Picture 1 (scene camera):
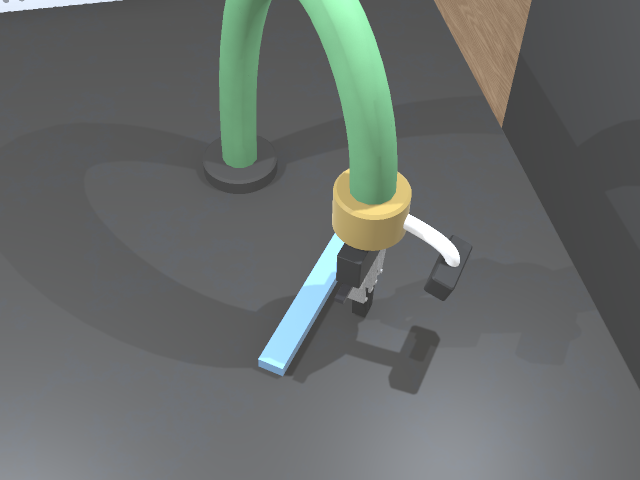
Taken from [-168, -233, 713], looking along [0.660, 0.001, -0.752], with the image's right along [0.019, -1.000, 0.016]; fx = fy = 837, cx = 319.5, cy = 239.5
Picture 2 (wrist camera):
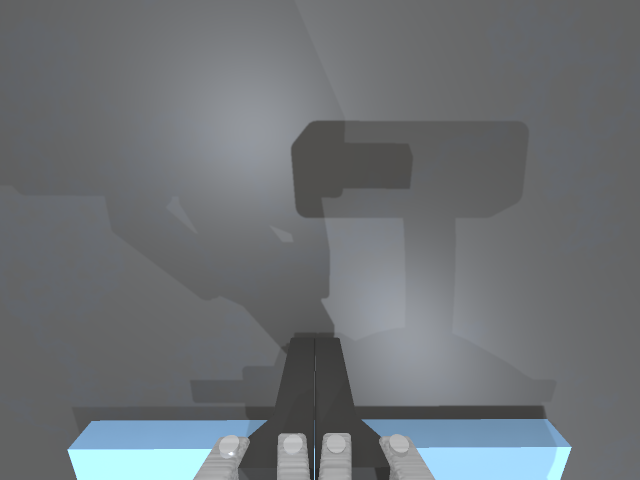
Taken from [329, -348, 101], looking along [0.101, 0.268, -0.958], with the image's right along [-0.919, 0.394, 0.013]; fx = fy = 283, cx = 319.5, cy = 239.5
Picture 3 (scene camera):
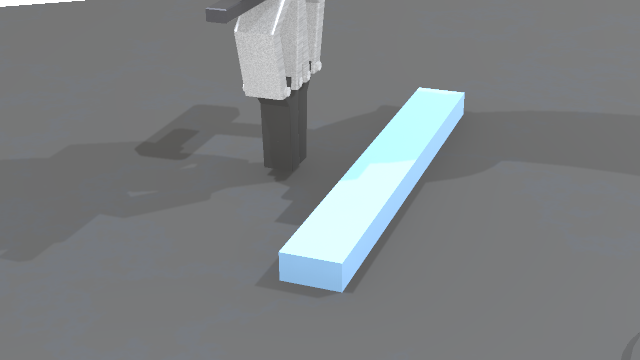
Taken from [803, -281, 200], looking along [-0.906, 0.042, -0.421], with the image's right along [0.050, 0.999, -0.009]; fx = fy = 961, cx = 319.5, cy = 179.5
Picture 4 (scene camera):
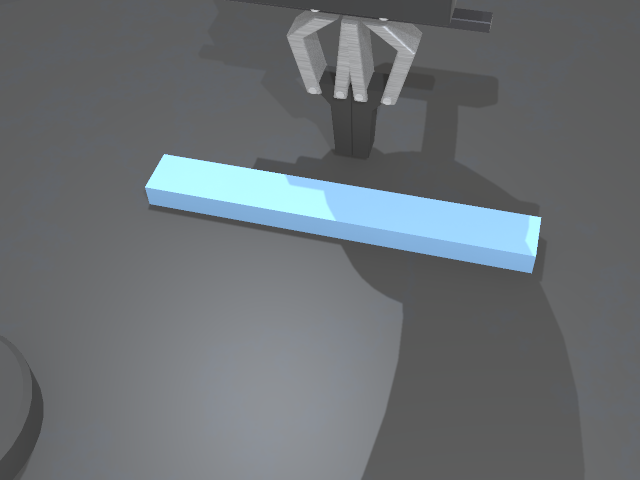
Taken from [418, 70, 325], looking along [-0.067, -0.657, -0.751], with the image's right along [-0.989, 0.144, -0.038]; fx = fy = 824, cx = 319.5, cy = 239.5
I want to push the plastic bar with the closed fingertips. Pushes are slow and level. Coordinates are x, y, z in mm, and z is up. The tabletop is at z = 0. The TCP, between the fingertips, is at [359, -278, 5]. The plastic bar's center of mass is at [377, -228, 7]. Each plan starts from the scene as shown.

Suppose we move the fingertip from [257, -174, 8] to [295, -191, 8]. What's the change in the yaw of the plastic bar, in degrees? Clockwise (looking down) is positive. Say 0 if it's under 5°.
0

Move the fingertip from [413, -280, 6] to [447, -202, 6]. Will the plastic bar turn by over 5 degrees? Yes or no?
Yes

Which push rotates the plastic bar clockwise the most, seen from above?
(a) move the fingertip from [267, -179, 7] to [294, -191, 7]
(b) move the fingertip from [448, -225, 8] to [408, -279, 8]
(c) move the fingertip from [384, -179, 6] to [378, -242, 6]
(b)

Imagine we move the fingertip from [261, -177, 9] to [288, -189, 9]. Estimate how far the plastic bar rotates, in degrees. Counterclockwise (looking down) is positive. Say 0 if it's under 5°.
0

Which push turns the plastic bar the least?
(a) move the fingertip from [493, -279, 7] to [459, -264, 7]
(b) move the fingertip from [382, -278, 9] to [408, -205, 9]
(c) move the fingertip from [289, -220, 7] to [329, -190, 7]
(a)

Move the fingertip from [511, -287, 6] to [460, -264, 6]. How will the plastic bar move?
It slides along with almost no turn.

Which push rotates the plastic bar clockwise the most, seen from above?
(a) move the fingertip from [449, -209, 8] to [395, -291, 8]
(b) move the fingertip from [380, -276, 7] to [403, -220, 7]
(a)
